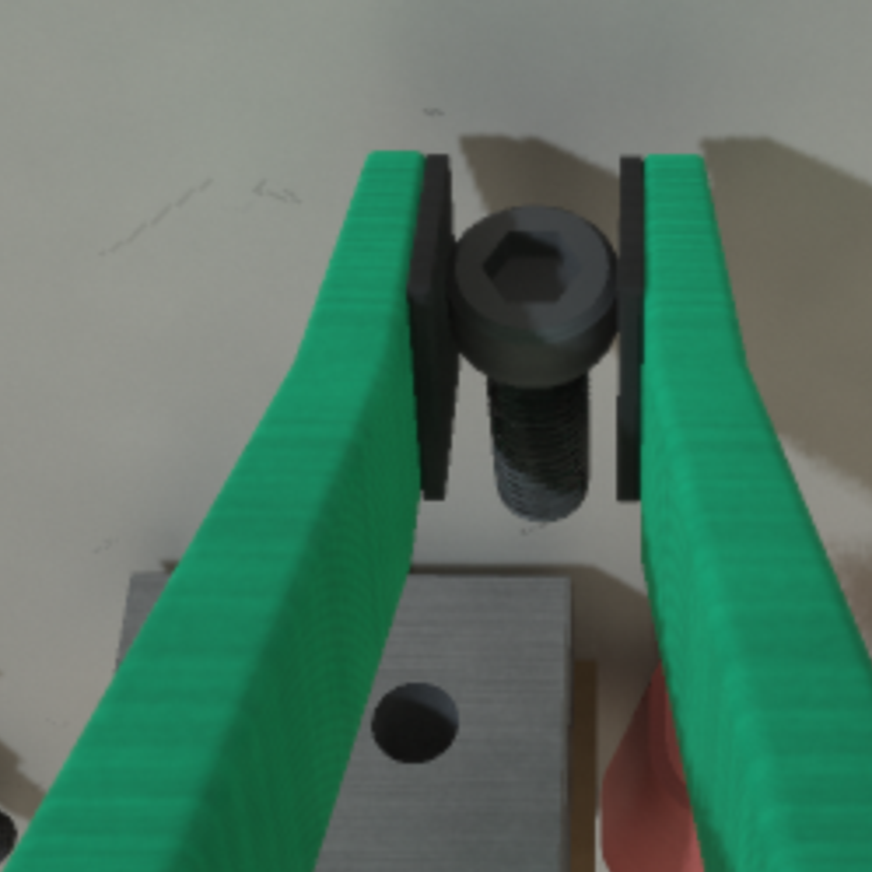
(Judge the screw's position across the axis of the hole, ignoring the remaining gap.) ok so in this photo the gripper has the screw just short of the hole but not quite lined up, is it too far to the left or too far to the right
too far to the right
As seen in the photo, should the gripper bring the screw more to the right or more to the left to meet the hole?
It should bring it more to the left.
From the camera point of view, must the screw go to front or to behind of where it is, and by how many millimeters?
To front, 1.6 mm
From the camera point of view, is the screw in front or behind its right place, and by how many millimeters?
Behind, 1.6 mm
